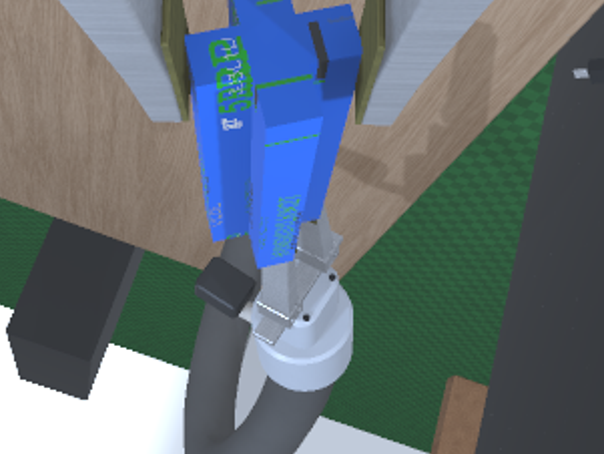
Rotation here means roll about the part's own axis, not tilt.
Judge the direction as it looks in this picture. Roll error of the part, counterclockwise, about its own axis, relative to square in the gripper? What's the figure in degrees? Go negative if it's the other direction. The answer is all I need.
14
